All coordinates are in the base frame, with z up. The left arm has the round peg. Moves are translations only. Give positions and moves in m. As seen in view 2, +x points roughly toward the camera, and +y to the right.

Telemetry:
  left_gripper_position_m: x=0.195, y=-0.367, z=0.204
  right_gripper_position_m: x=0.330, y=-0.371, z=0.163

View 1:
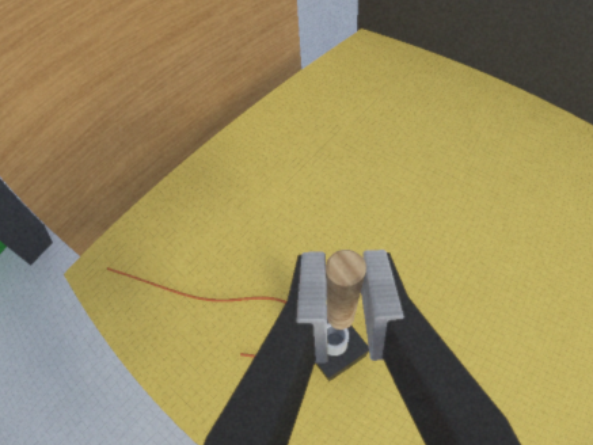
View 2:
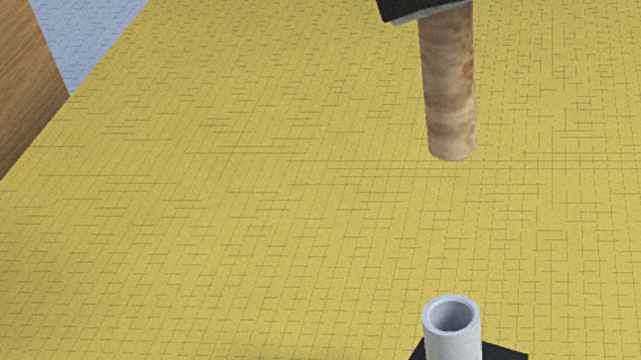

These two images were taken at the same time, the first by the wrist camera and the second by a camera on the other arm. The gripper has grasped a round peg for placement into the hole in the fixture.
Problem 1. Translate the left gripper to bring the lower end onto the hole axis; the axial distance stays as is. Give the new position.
x=0.192, y=-0.372, z=0.204
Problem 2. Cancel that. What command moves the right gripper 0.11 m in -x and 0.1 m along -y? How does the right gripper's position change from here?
x=-0.110, y=-0.100, z=0.000
